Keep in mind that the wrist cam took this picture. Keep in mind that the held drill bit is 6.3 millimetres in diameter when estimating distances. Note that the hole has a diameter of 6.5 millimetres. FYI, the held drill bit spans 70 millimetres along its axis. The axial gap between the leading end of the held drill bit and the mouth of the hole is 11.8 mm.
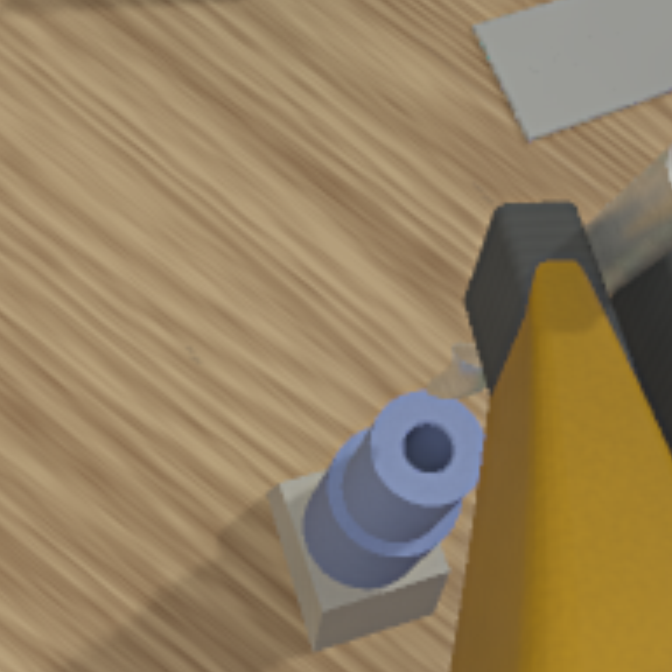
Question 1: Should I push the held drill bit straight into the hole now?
No. Swing the held drill bit's back end 8.4° toward the top of the picture, pivoting on its leading end. Shift the held drill bit 4 mm toward the bottom of the picture. Then guide it straight in.

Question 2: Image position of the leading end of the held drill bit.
(449, 382)

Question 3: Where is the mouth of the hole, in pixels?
(429, 447)

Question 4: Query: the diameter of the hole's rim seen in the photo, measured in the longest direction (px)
51

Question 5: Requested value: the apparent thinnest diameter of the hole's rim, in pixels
47

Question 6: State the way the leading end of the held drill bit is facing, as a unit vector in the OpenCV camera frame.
[-0.02, 0.33, 0.94]

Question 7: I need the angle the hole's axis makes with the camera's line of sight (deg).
23.4

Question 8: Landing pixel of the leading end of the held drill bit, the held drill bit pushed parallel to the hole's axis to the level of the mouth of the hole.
(425, 415)
